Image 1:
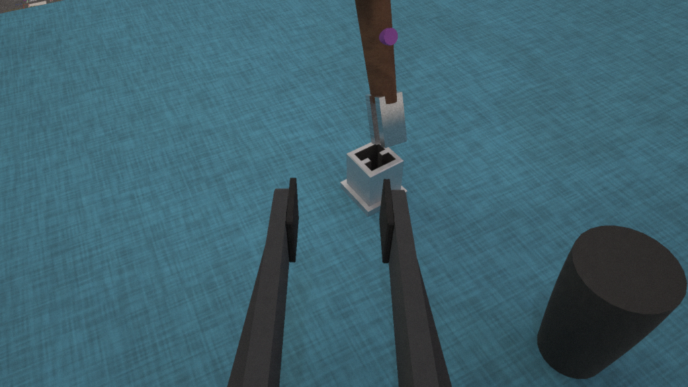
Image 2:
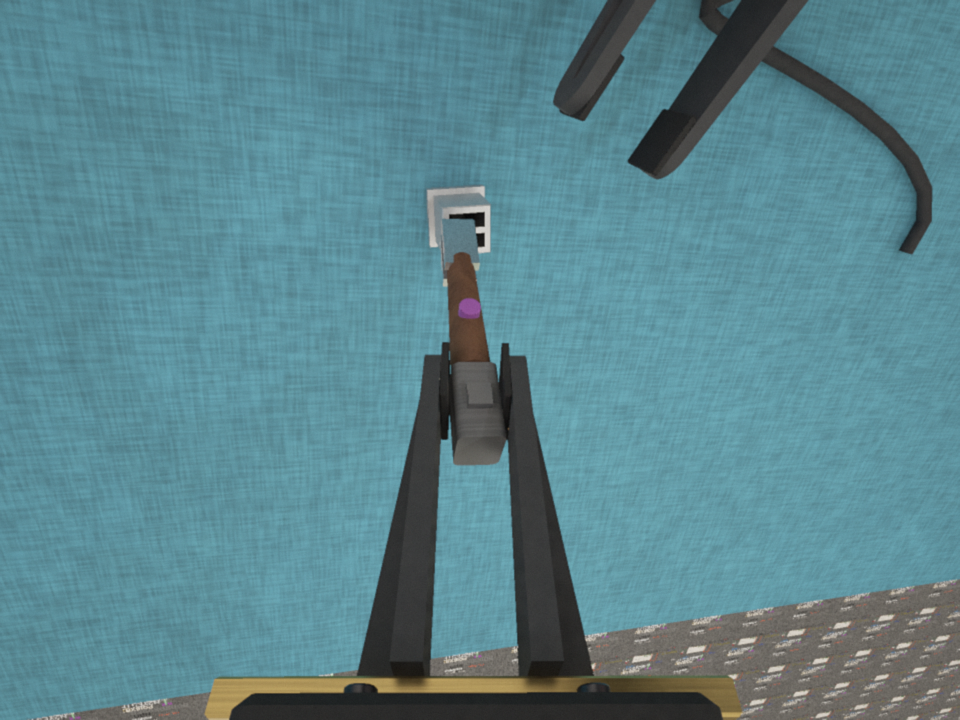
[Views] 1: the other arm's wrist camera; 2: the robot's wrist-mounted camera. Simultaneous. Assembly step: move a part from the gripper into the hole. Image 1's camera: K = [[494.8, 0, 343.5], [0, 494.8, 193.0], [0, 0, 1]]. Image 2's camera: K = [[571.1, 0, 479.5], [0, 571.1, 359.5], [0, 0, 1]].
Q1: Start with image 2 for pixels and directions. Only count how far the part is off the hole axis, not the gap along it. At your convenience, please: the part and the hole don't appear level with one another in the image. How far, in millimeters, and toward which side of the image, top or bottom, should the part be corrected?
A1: Toward the bottom, 2.2 mm
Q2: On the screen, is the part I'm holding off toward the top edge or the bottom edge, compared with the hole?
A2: top
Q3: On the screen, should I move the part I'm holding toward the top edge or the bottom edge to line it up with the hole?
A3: bottom
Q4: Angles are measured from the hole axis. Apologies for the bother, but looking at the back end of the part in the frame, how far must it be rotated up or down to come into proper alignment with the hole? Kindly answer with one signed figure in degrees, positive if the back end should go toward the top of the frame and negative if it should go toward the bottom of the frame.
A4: +25°
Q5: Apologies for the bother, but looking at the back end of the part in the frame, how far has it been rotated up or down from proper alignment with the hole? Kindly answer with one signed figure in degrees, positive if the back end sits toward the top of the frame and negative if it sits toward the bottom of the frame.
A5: -25°
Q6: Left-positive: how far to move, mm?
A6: -5.0 mm
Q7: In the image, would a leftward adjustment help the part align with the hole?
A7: No
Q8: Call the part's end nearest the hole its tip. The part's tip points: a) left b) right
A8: b
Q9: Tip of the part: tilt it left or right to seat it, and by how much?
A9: Left by 7°
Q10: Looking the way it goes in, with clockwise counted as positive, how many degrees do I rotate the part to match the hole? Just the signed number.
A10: -4
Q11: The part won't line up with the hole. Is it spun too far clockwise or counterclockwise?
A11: It's spun 4° too far clockwise.
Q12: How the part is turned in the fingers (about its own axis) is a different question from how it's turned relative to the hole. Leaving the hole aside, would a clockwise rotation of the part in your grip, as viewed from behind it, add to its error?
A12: Yes
